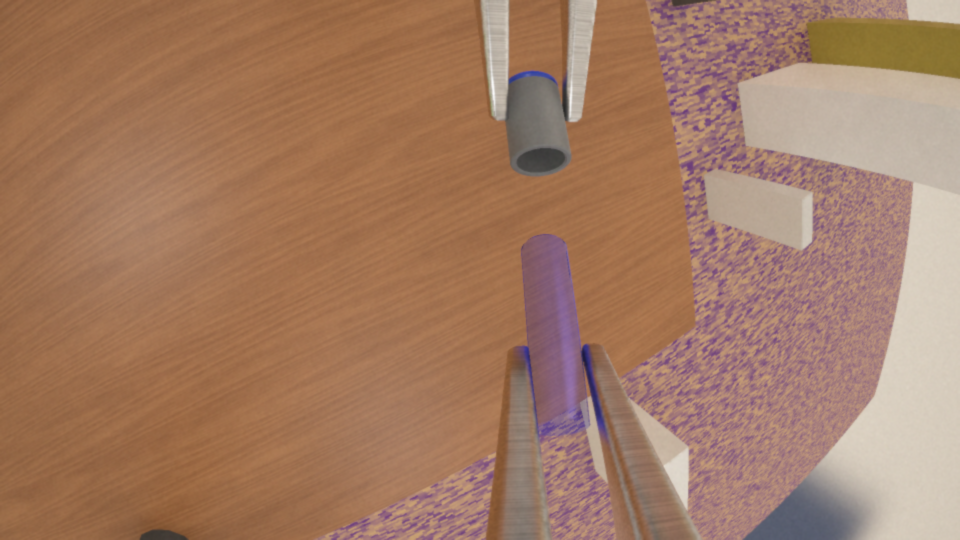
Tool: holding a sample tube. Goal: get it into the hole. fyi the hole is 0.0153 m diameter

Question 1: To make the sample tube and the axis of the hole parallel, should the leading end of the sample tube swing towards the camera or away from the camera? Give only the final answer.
towards
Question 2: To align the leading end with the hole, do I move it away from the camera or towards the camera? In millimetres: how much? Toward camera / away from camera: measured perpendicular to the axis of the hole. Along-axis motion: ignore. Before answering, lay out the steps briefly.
Leading end at [543, 247], hole at [541, 162]
Gap along the axis ≈ 23.9 mm
Pushed straight in, it lands at [535, 180]
Its miss has a component of 17.5 px away from the camera
Scale that way ≈ 1.51 px/mm
Offset = 17.5 / 1.51 = 11.6 mm
So: towards, 11.6 mm
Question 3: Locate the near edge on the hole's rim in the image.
[539, 149]
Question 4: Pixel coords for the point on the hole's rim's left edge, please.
[516, 165]
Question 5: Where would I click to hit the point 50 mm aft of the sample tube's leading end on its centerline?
[559, 399]
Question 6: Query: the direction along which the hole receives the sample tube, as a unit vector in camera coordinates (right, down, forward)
[-0.07, -0.95, 0.31]
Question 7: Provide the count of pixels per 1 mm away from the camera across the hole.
1.6
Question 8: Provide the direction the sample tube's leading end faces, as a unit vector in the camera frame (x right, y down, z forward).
[-0.01, -0.80, 0.60]
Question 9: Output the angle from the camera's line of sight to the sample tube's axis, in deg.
51°
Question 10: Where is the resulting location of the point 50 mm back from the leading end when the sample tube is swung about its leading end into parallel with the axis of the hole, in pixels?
[560, 410]
